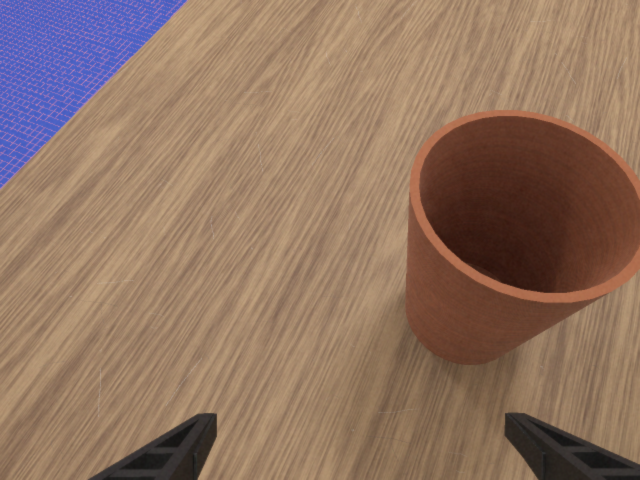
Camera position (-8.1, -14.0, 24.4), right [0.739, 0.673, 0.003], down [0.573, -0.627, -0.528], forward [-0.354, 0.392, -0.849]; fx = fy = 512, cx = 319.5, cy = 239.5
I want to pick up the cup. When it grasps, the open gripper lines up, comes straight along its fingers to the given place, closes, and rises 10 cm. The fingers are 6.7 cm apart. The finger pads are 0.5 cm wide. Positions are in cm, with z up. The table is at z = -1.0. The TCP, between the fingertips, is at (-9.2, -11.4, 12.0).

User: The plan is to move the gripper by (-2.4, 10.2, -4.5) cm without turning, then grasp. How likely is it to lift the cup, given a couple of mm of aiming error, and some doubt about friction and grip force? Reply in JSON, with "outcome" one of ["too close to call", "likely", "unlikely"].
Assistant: {"outcome": "likely"}

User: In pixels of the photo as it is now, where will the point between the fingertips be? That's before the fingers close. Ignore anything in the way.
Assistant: (469, 212)

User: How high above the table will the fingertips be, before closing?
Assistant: 8.5 cm

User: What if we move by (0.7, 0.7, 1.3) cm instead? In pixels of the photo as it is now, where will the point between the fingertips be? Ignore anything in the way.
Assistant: (412, 408)

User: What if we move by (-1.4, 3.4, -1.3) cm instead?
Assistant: (397, 311)
